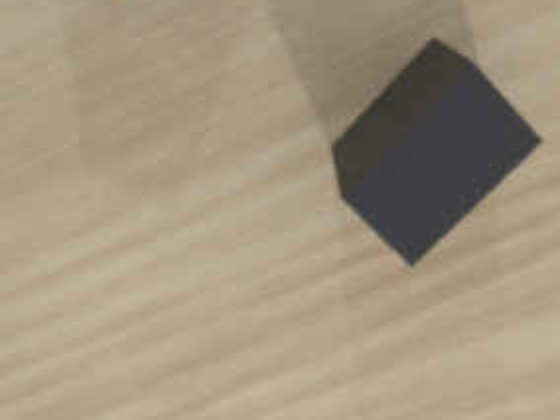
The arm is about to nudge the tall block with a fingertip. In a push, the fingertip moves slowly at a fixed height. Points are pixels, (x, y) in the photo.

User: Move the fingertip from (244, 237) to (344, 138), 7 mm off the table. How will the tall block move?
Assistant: It slides, and turns clockwise by about 10° (seen from above).
